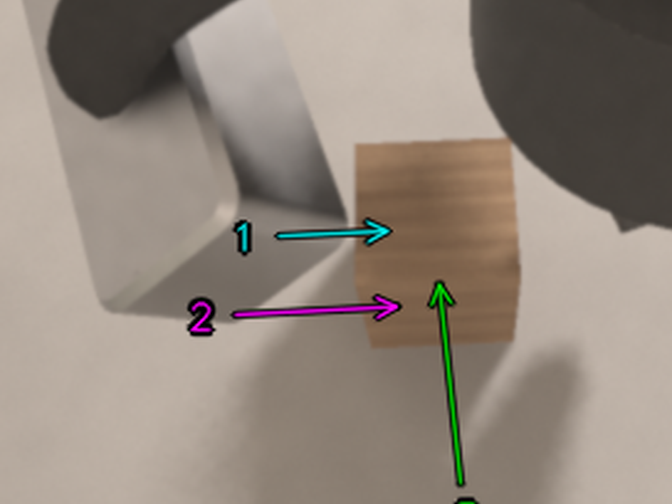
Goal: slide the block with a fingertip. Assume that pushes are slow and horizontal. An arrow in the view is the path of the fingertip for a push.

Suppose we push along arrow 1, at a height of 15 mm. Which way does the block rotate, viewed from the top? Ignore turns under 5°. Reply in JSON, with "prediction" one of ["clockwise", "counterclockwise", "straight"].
{"prediction": "clockwise"}
